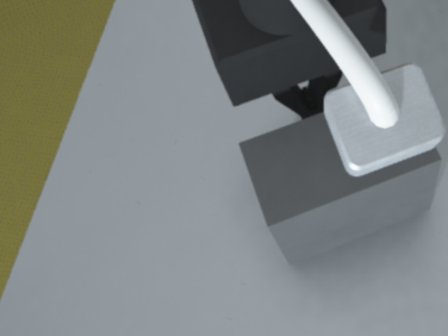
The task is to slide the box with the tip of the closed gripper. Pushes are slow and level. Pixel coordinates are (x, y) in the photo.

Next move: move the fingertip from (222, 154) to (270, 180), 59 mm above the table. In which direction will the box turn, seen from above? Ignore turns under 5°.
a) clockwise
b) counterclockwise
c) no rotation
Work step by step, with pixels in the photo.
In the photo, it goes mostly right.
The center of mass is at (343, 179). Projected to the push's height, it's at (342, 173).
The push's line passes below the center of mass.
Pushing right, below the center of mass, turns it counterclockwise.
Answer: b
